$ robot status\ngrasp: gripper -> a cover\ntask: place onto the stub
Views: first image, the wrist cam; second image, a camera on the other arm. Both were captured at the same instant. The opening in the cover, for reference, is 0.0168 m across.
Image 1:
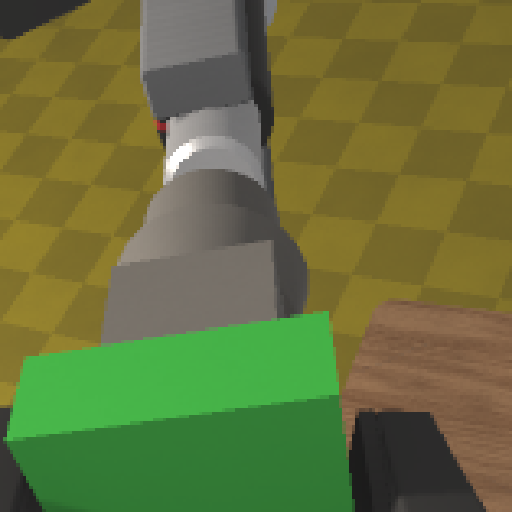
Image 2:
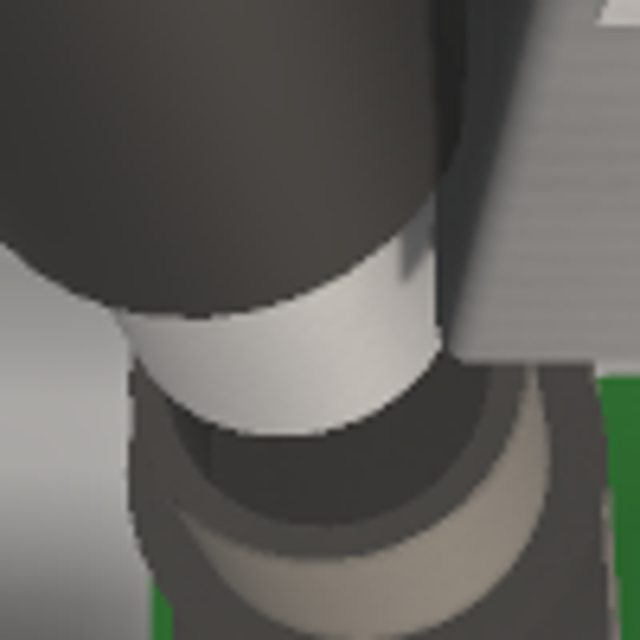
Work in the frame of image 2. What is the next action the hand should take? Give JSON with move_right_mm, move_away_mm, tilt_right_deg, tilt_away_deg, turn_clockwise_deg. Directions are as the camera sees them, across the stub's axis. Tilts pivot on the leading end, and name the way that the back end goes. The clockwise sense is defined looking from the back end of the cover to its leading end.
{"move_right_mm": 0.1, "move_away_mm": 0.1, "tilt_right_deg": 0, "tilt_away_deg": 0, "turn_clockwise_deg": 0}
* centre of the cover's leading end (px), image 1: (212, 229)
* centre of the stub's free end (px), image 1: (213, 187)
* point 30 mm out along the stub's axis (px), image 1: (212, 300)
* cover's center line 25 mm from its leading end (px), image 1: (211, 333)
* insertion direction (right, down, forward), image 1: [0.01, -0.75, 0.66]
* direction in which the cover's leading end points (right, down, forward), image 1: [0.01, -0.75, 0.66]
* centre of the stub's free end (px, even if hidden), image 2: (293, 279)
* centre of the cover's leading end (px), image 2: (326, 368)
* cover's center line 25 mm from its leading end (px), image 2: (384, 509)
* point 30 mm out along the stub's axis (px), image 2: (370, 471)
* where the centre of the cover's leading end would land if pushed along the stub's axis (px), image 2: (291, 281)
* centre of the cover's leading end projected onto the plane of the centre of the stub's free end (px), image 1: (213, 188)
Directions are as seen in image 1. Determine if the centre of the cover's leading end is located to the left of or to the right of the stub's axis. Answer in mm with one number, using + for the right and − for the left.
0
